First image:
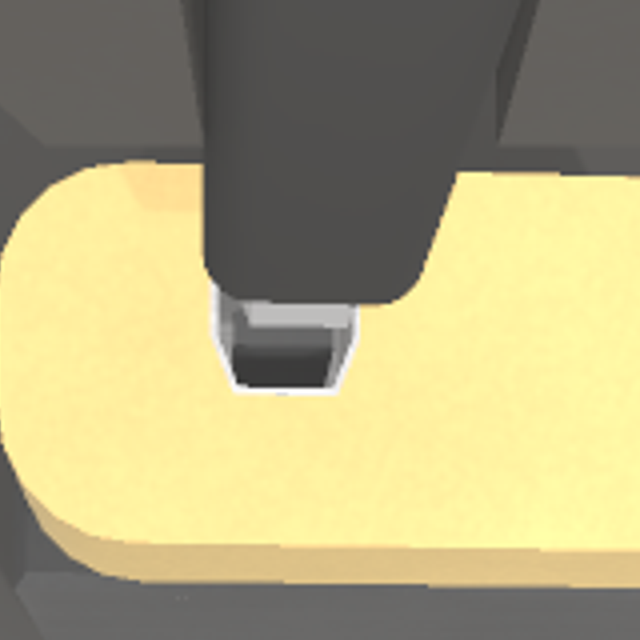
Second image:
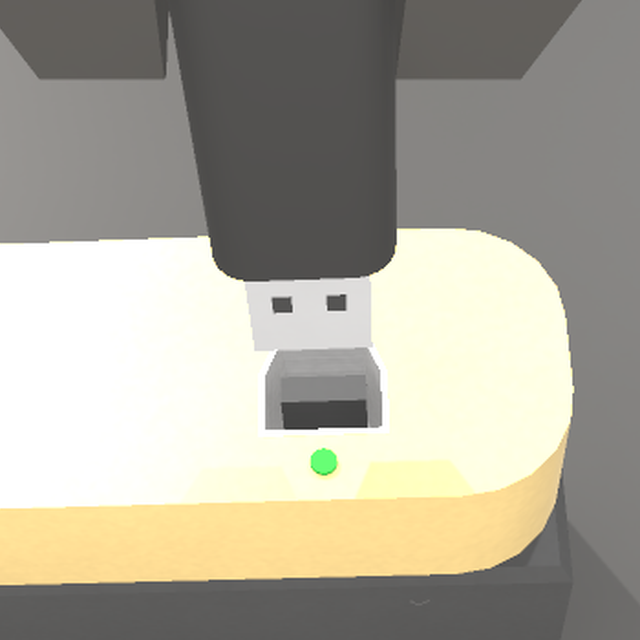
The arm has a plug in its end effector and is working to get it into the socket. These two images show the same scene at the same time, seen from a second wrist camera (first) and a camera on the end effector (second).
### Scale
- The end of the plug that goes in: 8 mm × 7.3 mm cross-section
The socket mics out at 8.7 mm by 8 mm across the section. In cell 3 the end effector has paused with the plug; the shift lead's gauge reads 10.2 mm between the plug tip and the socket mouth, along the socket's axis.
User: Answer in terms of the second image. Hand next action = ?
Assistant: It's lined up and straight, so guide it straight in.
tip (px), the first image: x=298, y=263
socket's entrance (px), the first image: x=285, y=324
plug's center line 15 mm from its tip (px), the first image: x=317, y=148
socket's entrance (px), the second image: x=322, y=382
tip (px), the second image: x=313, y=306
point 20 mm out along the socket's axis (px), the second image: x=310, y=219
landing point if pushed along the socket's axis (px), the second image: x=319, y=383
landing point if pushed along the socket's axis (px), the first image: x=289, y=323
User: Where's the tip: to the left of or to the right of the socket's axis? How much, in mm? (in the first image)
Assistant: 0 mm
